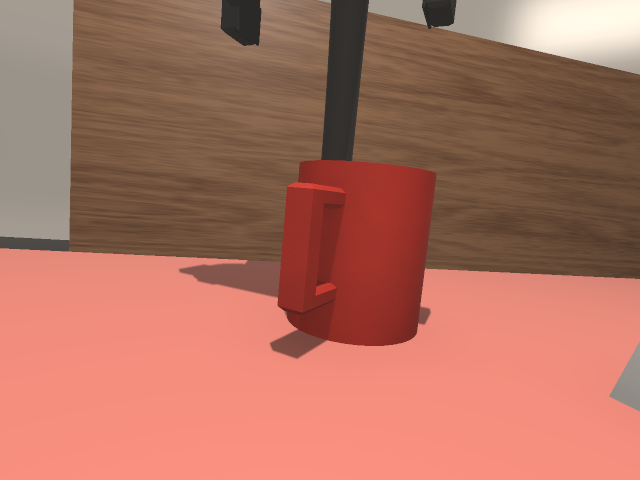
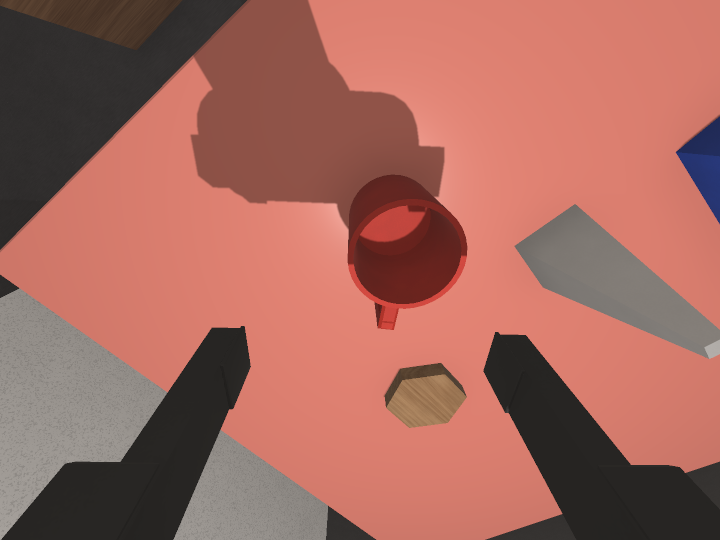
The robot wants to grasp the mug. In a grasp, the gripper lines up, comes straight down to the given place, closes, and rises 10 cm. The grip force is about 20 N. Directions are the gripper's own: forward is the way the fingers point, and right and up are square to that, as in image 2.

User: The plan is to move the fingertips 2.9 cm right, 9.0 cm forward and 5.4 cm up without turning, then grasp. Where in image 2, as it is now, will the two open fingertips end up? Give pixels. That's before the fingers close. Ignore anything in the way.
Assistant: (335, 172) and (496, 179)

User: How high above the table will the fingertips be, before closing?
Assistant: 5.9 cm

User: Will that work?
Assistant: No.
